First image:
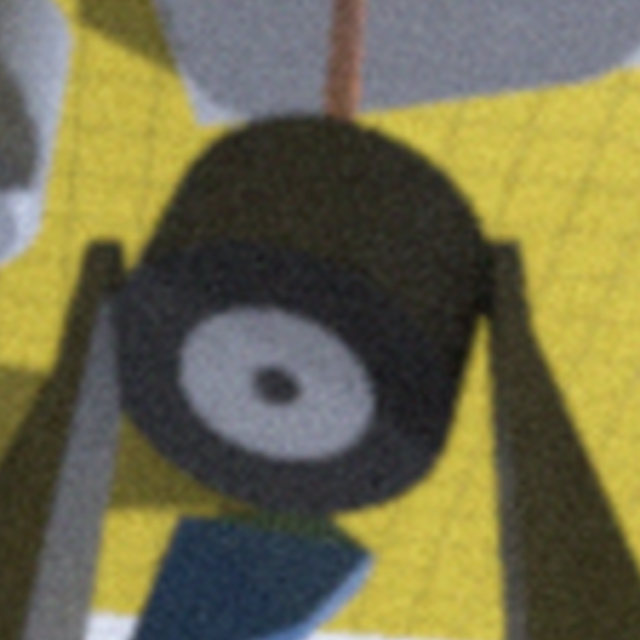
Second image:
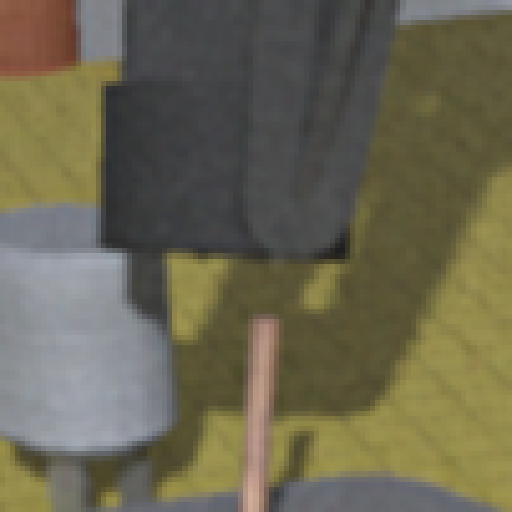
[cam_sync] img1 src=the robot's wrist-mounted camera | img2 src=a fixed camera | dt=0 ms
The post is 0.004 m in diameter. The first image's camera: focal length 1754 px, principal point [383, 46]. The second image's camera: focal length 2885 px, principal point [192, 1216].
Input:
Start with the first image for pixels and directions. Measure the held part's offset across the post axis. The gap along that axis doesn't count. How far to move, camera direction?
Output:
7.1 mm toward the camera.

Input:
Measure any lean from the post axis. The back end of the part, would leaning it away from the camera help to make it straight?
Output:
Yes

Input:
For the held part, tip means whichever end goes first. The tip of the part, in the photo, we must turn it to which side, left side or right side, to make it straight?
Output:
left

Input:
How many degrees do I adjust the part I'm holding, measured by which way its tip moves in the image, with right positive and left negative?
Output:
-11°
